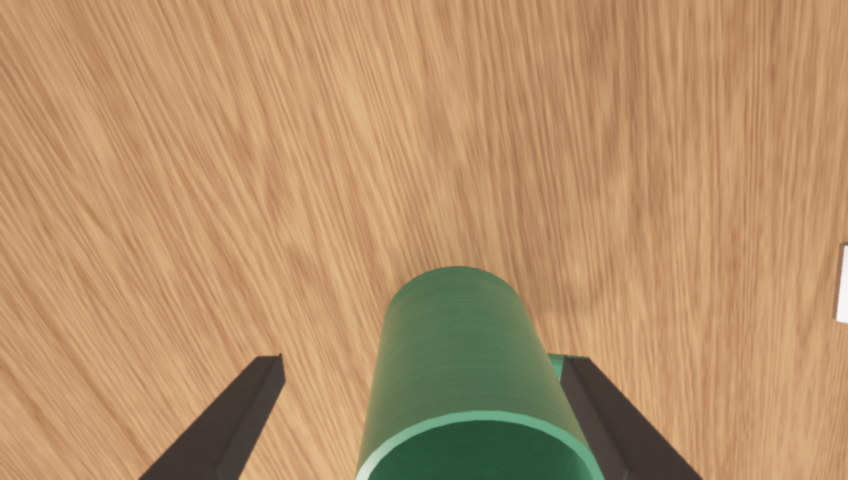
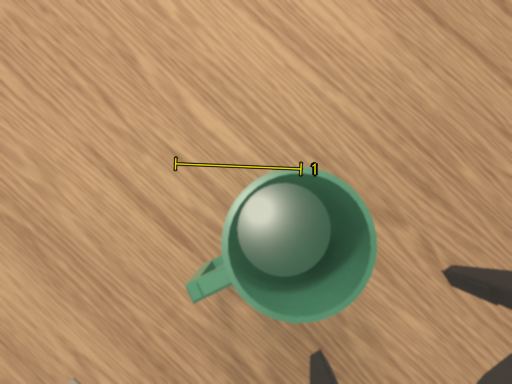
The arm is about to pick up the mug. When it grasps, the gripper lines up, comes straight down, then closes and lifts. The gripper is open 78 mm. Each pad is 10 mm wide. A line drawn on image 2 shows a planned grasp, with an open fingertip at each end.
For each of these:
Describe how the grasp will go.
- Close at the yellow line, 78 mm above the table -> A finger hits the mug on the way in.
